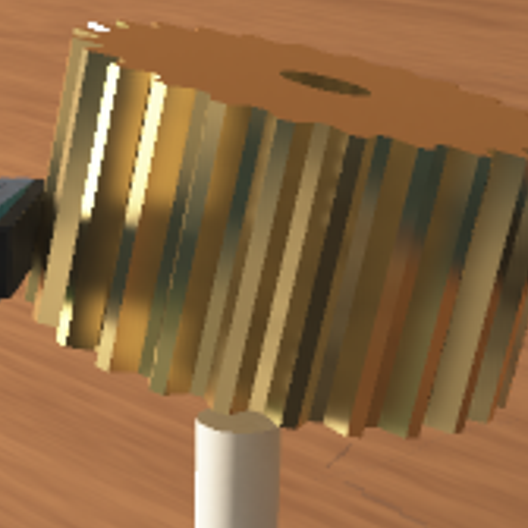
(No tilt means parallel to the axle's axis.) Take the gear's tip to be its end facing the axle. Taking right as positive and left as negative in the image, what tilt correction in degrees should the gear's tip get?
10.5°

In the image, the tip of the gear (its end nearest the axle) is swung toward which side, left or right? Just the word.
left

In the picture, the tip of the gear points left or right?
left

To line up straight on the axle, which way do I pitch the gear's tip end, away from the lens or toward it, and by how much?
Toward the lens, 2.2°

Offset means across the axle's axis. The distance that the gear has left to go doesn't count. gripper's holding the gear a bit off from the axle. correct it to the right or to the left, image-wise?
to the left

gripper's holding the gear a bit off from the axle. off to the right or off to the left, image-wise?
to the right
